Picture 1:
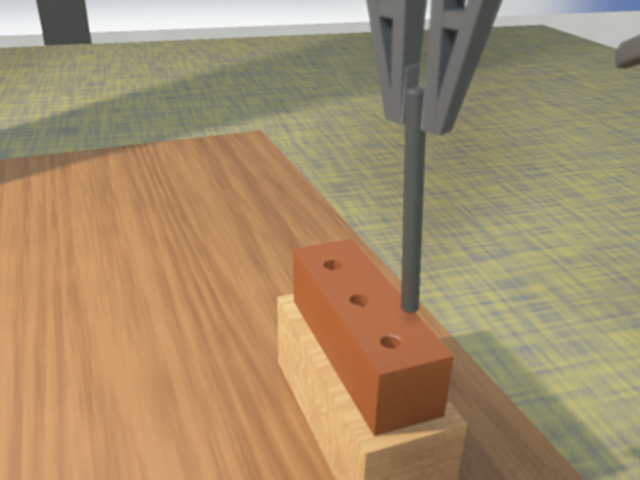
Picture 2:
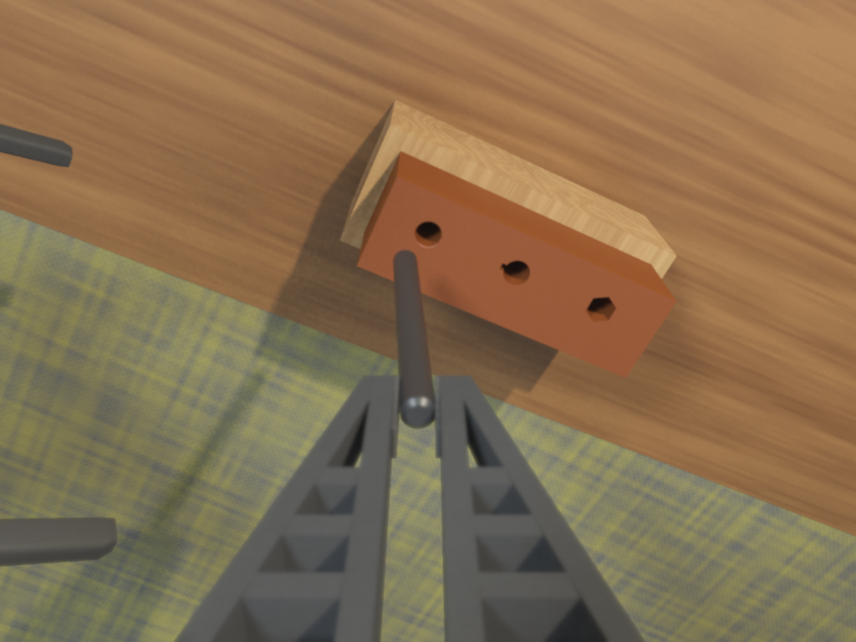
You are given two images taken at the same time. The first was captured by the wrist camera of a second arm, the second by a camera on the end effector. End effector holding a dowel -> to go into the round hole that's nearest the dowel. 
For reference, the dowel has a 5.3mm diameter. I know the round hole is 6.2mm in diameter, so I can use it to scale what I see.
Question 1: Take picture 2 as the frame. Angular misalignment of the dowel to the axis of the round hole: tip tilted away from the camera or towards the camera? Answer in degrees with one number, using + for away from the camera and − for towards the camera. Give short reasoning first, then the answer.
If it were straight, the dowel would be seen about 22° from end-on
It's seen about 21° from end-on
Its back end leans 22 - 21 = 1° towards the camera, so its tip points away from the camera
Final answer: 1

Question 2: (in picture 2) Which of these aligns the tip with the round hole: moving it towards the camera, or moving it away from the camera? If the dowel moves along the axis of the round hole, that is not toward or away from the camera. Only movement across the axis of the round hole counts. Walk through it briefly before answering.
Picture 2: tip at (405, 259), round hole at (428, 234)
Picture 1: tip at (409, 309), round hole at (390, 341)
Let g be the gap along the axis, d the offset away from picture 2's camera, and s the offset to the right in picture 2
s ≈ -5.1 mm
In picture 2 it looks 5.5 mm out along the axis: 0.34 g + 0.94 d + 0.04 s = 5.5
In picture 1 it looks 9.5 mm out along the axis: 0.79 g + 0.48 d + 0.38 s = 9.5
Solving: g = 13.8 mm, d = 1.1 mm
Final answer: Towards

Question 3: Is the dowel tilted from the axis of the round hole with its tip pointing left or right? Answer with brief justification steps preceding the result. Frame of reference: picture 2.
Tip at (405, 259)
50 mm back along its center line: (414, 370)
If it were straight, that would be at (396, 376)
The difference has a component of 17.9 px right
At about 6.24 px/mm, that's 17.9 / 6.24 = 2.9 mm
Its back end leans asin(2.9 / 50) = 3° that way, so its tip points left
Final answer: Left

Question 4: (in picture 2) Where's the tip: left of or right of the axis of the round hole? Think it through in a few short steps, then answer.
Tip at (405, 259), round hole at (428, 234)
Gap along the axis ≈ 13.8 mm
Pushed straight in, it lands at (406, 238)
Its miss has a component of 21.5 px left
Scale that way ≈ 4.25 px/mm
Offset = 21.5 / 4.25 = 5.1 mm
Final answer: Left
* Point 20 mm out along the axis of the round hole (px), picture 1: (395, 285)
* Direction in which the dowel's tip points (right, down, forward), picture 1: [0.04, 0.89, 0.46]
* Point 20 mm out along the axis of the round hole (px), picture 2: (428, 267)
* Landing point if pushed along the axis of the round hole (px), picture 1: (405, 348)
